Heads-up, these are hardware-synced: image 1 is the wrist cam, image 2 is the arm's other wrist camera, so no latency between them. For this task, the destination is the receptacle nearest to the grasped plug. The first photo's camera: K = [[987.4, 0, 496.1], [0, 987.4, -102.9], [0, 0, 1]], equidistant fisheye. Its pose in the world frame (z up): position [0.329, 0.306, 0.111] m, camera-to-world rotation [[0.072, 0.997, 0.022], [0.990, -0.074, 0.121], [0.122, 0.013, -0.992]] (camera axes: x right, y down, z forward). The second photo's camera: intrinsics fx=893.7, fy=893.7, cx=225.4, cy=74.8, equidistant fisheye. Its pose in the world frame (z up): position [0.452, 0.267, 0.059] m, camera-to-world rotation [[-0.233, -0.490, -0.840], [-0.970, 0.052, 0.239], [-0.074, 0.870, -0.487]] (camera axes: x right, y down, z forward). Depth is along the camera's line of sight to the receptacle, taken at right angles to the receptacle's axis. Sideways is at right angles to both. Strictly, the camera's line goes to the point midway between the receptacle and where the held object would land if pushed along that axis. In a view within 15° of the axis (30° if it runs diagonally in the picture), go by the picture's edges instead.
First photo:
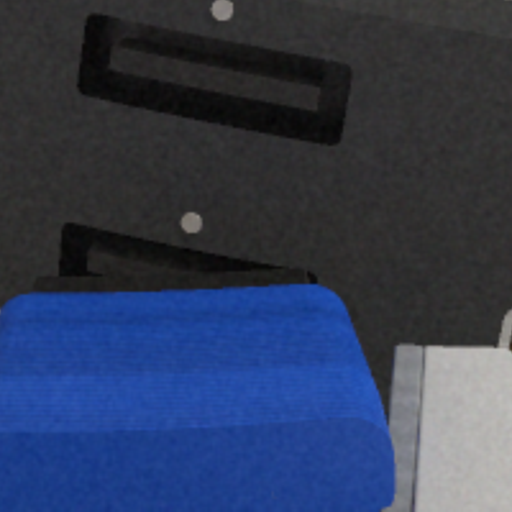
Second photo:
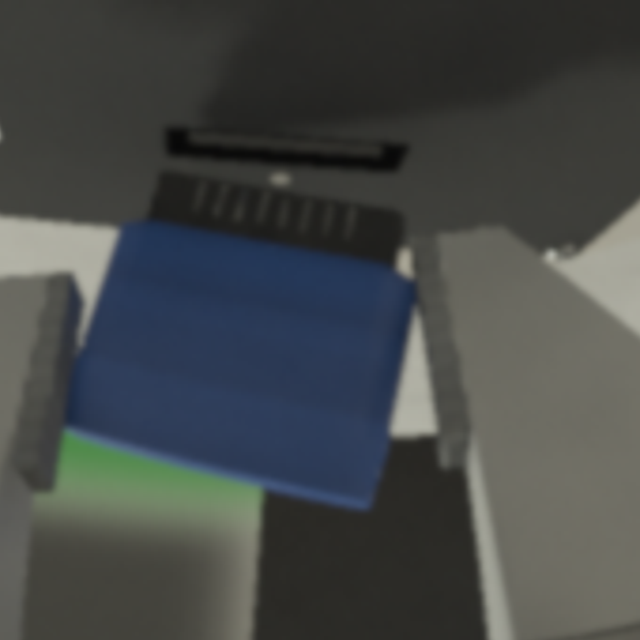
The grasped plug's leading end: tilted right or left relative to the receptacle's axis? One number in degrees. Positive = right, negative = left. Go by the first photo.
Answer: -10.4

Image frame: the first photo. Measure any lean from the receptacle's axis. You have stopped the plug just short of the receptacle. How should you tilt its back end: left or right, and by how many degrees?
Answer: Left, 10.4°

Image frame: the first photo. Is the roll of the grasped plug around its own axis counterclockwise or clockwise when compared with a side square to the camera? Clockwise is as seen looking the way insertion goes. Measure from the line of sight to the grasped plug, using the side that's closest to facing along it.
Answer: Counterclockwise

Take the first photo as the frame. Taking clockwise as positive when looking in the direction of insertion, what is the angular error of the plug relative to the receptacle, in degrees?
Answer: -10.7°
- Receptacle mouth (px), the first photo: (184, 285)
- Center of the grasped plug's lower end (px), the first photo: (172, 310)
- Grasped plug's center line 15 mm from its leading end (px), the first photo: (173, 392)
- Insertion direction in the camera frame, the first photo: [-0.12, -0.01, 0.99]
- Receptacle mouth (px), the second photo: (285, 151)
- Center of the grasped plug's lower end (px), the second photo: (282, 204)
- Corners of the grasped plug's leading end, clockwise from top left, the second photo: (159, 167), (405, 210), (403, 239), (174, 198)
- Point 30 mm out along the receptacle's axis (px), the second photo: (269, 435)
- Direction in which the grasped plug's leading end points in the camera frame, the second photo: [0.26, -0.84, 0.48]
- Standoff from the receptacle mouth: 6 mm
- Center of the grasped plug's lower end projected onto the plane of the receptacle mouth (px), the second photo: (285, 151)
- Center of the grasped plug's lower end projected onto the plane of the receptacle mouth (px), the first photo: (184, 285)
